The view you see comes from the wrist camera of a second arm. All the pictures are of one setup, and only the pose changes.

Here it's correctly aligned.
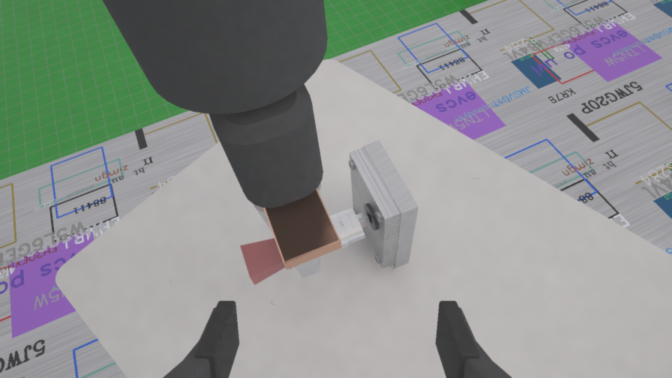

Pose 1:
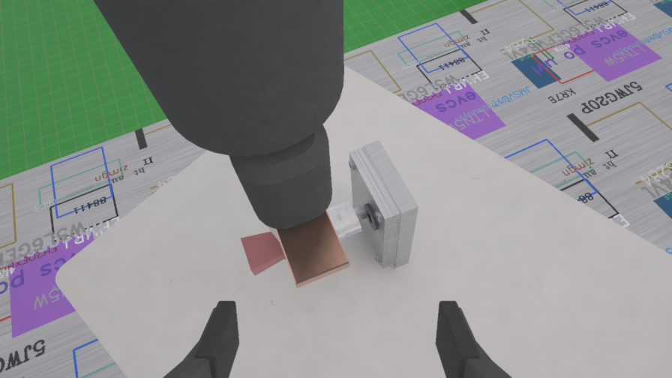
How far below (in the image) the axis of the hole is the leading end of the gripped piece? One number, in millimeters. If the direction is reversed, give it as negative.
-4.3

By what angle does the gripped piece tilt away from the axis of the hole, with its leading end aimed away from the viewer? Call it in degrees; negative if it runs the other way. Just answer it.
0

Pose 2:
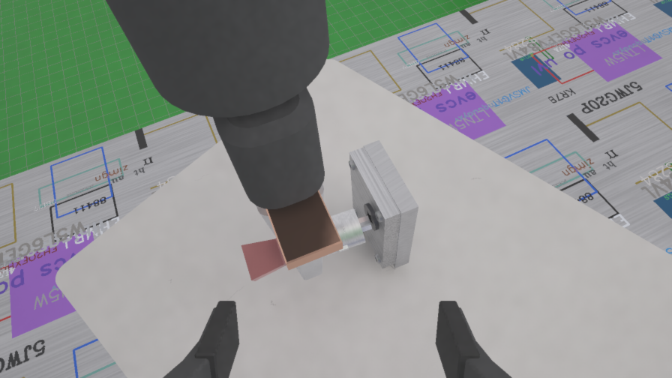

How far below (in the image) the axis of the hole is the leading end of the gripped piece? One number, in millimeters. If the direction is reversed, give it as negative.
2.3

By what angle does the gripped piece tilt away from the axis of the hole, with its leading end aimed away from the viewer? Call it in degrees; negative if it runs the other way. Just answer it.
-4

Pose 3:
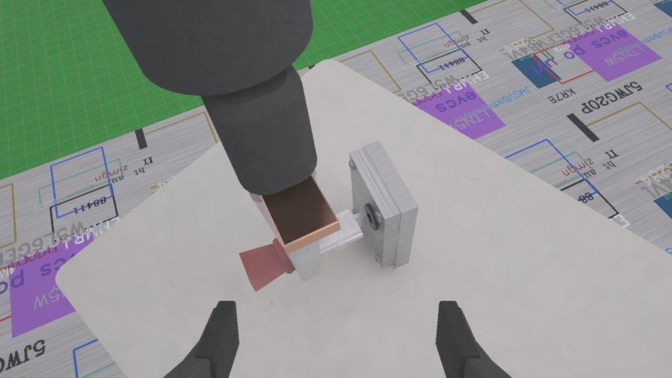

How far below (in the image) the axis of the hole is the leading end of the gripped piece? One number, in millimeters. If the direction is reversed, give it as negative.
-0.8

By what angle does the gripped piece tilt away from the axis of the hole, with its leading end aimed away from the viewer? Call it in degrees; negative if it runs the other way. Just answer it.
2

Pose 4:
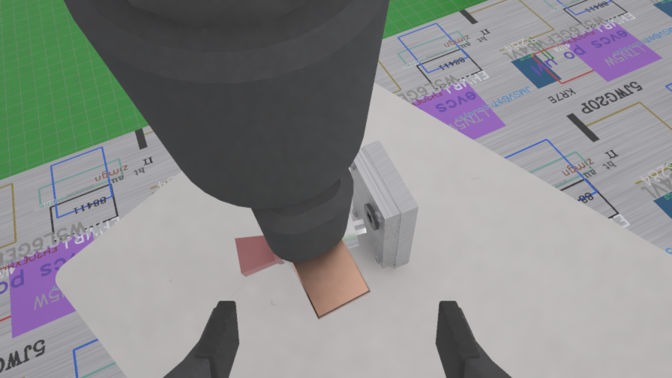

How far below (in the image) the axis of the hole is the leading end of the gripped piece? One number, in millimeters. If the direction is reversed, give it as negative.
3.3

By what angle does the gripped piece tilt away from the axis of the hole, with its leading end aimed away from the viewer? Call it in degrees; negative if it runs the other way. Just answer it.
-4

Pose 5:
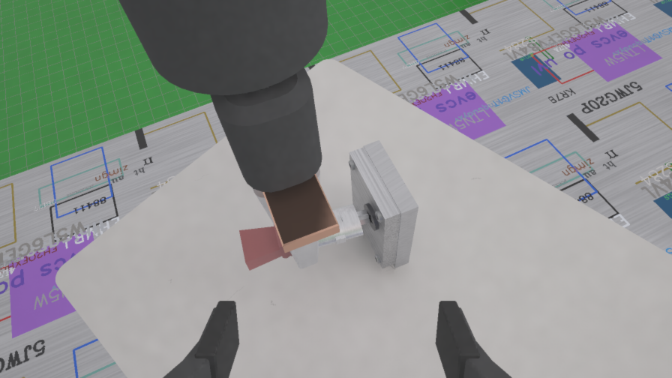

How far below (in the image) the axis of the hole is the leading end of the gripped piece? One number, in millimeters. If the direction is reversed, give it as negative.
-1.0

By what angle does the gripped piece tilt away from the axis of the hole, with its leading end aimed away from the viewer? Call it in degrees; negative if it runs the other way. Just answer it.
-1
